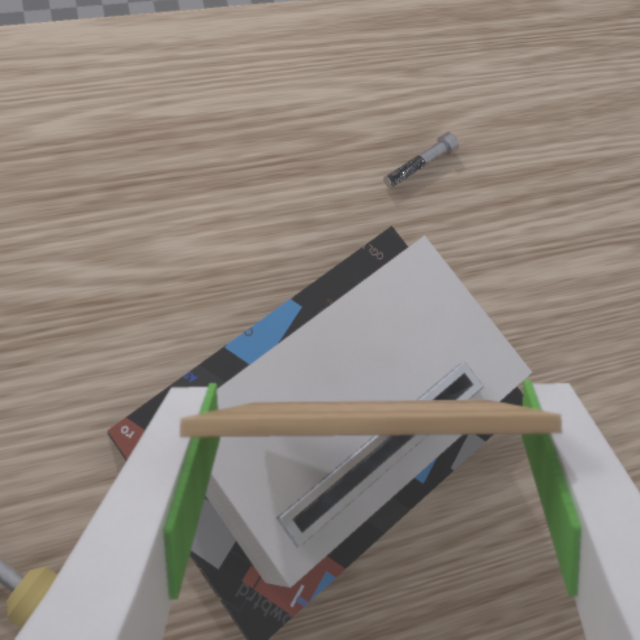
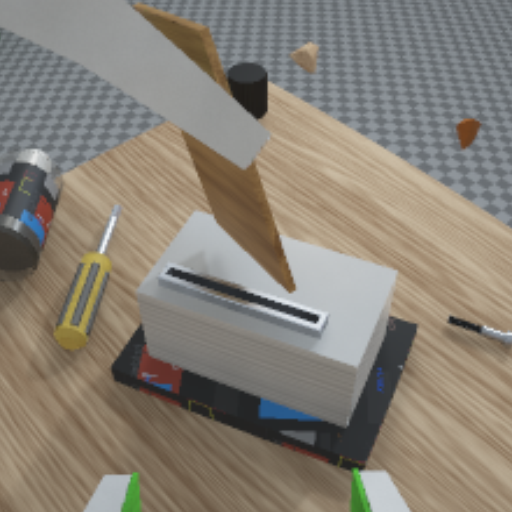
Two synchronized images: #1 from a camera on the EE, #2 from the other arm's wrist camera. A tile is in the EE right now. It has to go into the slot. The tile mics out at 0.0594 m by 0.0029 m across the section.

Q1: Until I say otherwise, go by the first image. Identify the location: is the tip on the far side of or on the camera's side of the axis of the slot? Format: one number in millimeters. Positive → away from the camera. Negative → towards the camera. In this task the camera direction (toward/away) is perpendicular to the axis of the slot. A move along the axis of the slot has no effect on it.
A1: -3

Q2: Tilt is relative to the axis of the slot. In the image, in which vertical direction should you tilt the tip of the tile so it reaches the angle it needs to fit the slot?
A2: Down

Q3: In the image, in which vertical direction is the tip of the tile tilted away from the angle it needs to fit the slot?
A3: Up

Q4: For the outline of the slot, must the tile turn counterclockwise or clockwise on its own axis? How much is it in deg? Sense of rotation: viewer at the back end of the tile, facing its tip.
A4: 37° counterclockwise

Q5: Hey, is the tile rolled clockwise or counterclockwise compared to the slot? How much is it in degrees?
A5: 37° clockwise

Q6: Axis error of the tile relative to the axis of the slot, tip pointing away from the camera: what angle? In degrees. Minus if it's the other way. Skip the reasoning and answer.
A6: 17

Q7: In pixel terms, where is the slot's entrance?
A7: (387, 448)

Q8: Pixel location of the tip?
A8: (370, 406)

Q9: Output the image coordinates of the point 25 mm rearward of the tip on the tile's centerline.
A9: (370, 410)

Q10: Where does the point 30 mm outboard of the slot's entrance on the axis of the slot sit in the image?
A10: (422, 435)

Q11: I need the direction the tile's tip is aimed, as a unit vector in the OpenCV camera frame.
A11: [0.01, 0.24, 0.97]

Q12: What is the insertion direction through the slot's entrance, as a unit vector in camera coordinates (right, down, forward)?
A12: [-0.24, 0.39, 0.89]

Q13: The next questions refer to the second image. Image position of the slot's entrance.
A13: (240, 294)

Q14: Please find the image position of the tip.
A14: (253, 254)

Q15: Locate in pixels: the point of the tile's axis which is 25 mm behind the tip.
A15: (233, 198)

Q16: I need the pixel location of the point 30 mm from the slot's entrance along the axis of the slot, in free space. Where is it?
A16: (238, 234)

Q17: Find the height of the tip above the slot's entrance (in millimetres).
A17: 10

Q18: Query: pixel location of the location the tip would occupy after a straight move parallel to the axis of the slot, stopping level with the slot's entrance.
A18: (253, 272)

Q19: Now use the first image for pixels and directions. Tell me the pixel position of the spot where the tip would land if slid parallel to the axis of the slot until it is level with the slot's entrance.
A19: (360, 411)
